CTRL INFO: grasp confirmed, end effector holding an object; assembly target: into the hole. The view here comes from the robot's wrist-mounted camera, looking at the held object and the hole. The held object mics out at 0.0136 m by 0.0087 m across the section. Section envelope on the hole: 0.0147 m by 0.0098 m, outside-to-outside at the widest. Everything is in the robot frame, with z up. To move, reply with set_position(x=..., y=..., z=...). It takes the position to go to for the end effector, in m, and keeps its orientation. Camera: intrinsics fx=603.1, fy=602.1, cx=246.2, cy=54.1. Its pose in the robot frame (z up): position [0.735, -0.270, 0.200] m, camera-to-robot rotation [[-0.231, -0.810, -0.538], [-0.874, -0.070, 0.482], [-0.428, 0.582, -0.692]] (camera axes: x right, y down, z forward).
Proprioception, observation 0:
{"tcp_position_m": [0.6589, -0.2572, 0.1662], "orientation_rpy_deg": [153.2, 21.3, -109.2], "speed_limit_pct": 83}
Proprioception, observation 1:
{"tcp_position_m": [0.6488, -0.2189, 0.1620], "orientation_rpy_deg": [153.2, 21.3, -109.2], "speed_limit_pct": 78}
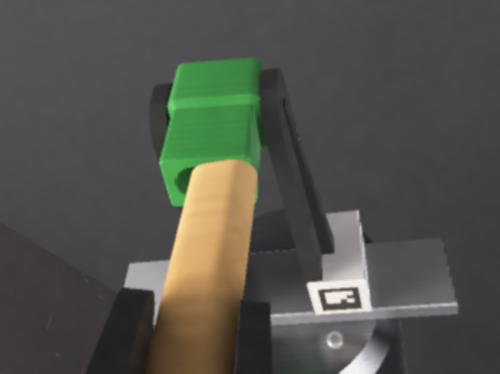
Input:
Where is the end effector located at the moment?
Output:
[0.6488, -0.2189, 0.1620]
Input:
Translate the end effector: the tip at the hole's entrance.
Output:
set_position(x=0.6418, y=-0.2114, z=0.1592)
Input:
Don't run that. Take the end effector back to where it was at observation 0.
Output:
set_position(x=0.6589, y=-0.2572, z=0.1662)
